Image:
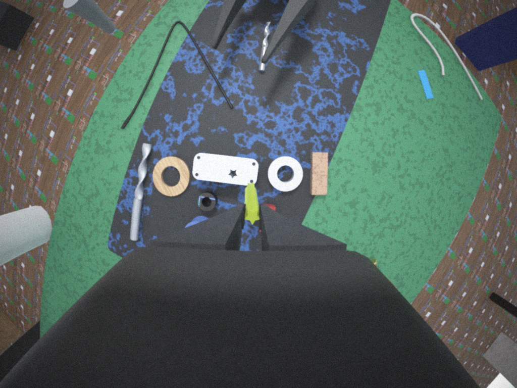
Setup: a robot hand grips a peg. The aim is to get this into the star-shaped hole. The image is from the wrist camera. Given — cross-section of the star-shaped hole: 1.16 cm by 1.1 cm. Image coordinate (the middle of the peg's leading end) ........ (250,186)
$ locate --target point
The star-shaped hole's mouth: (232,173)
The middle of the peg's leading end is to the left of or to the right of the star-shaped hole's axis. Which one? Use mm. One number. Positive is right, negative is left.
+21
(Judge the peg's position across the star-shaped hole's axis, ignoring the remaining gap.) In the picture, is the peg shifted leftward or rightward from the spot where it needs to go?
It's shifted rightward.
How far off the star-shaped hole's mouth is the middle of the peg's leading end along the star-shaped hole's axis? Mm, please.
Can't tell exactly from nearly end-on: probably 24 to 52 mm. A side view would settle it.
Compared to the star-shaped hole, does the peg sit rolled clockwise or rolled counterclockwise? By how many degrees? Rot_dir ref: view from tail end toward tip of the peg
counterclockwise, 6°
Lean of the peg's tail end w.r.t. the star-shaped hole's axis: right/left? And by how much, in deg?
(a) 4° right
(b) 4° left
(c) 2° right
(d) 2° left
c
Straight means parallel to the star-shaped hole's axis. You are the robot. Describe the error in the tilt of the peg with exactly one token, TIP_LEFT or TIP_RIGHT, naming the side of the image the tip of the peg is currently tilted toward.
TIP_LEFT
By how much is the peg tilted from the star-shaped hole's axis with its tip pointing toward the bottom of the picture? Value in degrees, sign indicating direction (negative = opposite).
-6
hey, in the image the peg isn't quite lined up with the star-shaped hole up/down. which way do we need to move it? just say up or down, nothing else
up
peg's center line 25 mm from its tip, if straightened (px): (250,190)
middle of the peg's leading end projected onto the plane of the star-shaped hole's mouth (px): (251,183)
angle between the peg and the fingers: 4°
